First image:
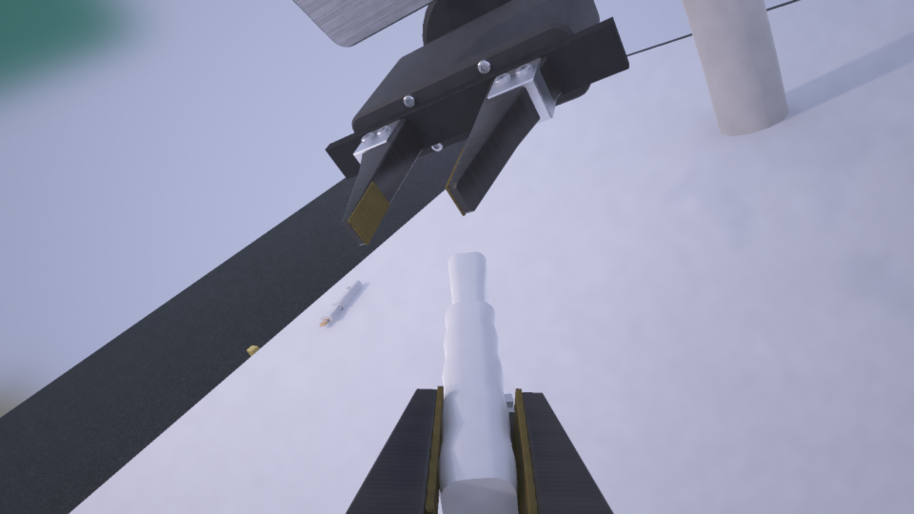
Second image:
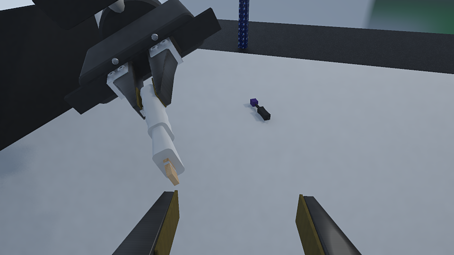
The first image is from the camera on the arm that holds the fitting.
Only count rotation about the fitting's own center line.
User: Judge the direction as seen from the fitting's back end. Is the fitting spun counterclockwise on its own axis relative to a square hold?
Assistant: yes

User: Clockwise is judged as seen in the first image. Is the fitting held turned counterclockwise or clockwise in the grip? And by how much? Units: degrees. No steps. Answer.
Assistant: 7° counterclockwise

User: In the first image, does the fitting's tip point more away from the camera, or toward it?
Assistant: away
